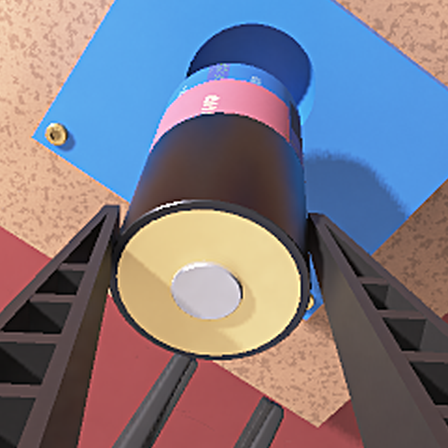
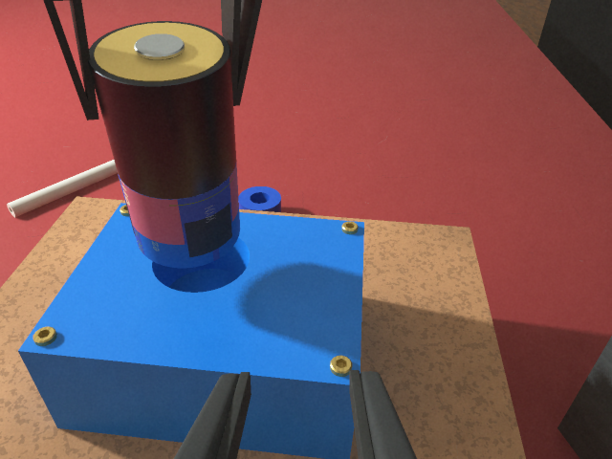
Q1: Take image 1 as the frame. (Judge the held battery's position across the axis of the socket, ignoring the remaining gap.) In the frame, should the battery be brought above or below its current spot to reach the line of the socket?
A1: Above
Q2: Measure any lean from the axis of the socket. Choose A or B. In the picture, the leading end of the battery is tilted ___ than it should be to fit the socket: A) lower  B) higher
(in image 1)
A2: B
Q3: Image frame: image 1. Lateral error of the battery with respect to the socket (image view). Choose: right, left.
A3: Left
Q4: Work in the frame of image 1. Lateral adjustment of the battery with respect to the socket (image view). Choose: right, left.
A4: Right
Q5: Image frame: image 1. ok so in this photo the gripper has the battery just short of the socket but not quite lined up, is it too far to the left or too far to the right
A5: too far to the left
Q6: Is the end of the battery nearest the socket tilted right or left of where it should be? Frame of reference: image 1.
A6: right
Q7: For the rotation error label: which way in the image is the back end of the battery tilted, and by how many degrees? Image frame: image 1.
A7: Left, 2°
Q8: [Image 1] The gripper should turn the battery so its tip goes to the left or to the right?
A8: So the tip goes to the left.
